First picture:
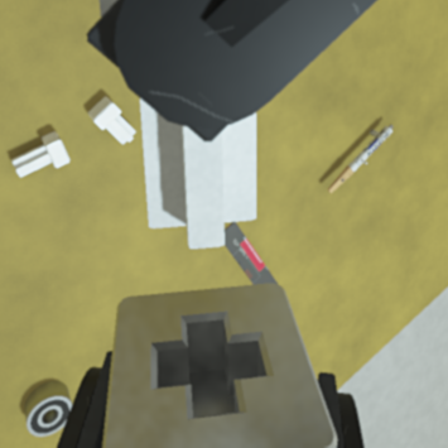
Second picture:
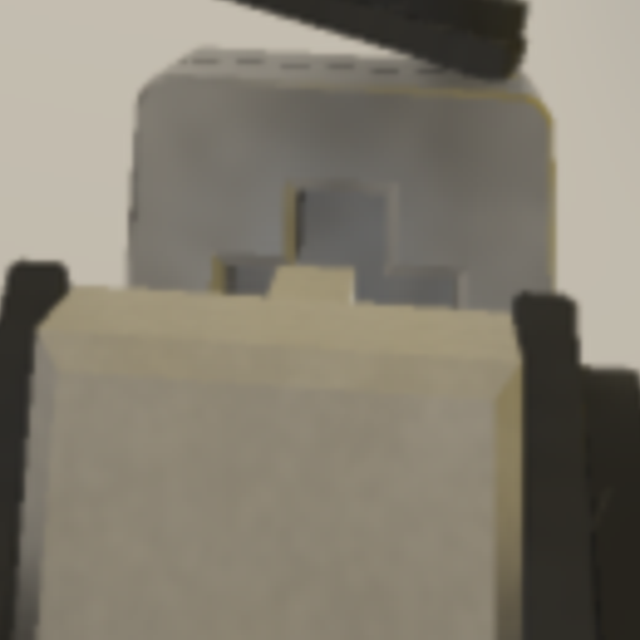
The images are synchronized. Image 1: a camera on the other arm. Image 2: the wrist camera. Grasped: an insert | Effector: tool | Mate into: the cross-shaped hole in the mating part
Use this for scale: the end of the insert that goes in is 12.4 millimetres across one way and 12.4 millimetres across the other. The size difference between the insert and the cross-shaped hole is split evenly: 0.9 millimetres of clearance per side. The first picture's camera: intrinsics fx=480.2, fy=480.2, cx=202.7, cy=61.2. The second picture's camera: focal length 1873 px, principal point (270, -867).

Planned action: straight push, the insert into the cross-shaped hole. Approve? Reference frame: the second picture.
Yes. It's lined up and straight, so guide it straight in.
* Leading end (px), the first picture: (201, 217)
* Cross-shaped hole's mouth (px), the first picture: (210, 358)
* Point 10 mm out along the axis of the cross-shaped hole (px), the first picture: (207, 295)
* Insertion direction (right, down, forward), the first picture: [0.03, 0.96, 0.27]
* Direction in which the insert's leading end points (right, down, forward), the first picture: [0.03, 0.96, 0.27]
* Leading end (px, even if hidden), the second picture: (313, 409)
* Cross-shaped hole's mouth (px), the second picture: (337, 327)
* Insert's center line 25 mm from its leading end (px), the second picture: (278, 580)
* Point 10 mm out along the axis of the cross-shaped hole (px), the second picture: (330, 366)
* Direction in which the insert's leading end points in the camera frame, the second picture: [0.07, 0.38, 0.92]
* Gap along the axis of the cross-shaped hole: 22 mm
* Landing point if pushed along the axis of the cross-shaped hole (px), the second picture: (331, 318)
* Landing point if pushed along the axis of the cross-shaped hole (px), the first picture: (206, 361)
